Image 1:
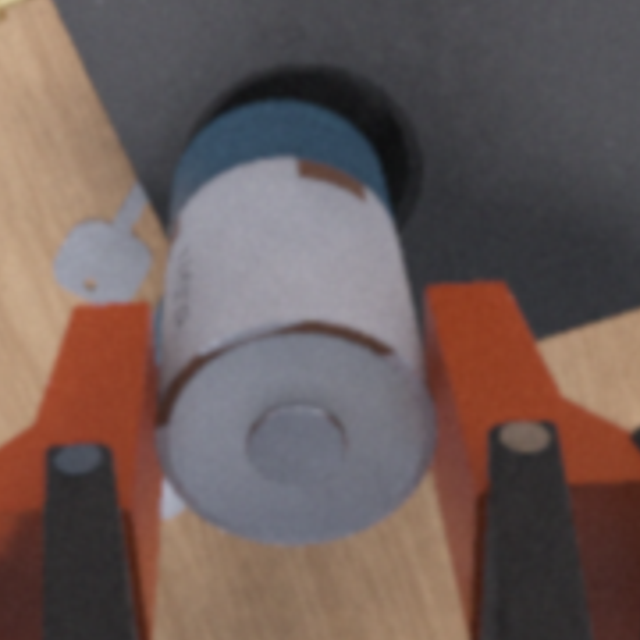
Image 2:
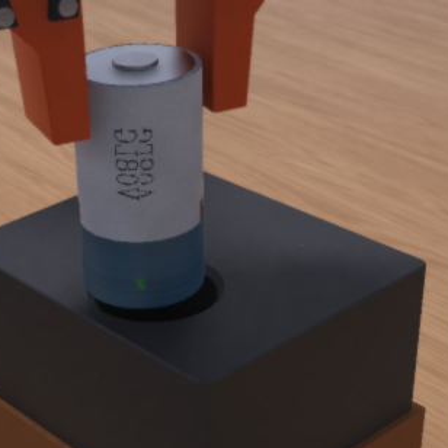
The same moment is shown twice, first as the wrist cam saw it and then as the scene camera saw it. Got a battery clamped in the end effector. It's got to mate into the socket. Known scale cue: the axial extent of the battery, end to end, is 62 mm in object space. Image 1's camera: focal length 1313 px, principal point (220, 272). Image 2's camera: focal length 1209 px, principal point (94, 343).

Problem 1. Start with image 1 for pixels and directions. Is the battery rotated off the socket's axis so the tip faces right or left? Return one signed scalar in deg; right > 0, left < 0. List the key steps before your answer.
Tip at (277, 198)
50 mm back along its center line: (291, 385)
If it were straight, that would be at (291, 385)
The difference has a component of 0.0 px right
At about 8.12 px/mm, that's 0.0 / 8.12 = 0.0 mm
Its tail end leans asin(0.0 / 50) = 0° that way
Final answer: 0
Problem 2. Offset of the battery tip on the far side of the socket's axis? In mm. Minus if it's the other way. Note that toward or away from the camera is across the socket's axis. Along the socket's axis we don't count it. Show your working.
Image 1: tip at (277, 198), socket at (301, 177)
Image 2: tip at (143, 279), socket at (155, 286)
Let g be the gap along the axis, d the offset away from image 1's camera, and s the offset to the right in image 1
s ≈ -4.0 mm
In image 1 it looks 2.8 mm out along the axis: 0.45 g + 0.89 d + 0.02 s = 2.8
In image 2 it looks 2.2 mm out along the axis: 0.87 g - 0.44 d + 0.21 s = 2.2
Solving: g = 4.1 mm, d = 1.2 mm
Final answer: 1.2
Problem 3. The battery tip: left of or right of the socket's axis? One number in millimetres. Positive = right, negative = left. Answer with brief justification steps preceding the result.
Tip at (277, 198), socket at (301, 177)
Gap along the axis ≈ 4.1 mm
Pushed straight in, it lands at (276, 186)
Its miss has a component of 25.2 px left
Scale that way ≈ 6.33 px/mm
Offset = 25.2 / 6.33 = 4.0 mm
Final answer: -4.0
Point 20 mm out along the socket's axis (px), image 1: (308, 239)
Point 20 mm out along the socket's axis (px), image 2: (153, 221)
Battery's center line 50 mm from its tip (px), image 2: (137, 106)
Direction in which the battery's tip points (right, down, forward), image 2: [0.06, 0.85, 0.53]
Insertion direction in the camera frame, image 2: [0.06, 0.85, 0.53]
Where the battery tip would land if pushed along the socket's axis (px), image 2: (144, 291)
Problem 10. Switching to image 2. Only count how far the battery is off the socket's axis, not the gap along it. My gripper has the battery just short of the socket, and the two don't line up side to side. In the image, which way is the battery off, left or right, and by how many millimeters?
Left, 3.1 mm
